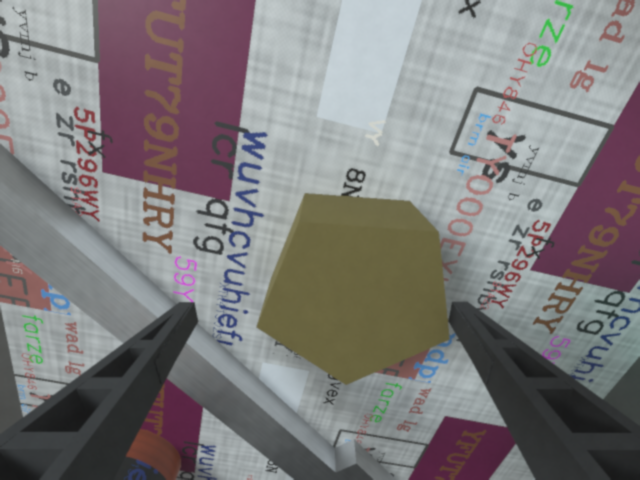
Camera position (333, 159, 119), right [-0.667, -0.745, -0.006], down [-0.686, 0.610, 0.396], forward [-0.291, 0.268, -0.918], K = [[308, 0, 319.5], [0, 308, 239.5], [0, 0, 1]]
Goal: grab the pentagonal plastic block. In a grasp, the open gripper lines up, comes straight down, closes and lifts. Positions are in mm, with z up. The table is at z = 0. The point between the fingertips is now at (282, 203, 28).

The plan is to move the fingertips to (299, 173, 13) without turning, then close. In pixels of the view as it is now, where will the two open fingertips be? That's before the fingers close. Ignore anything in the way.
(229, 212) and (481, 211)

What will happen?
It's held firmly, and lifts cleanly.
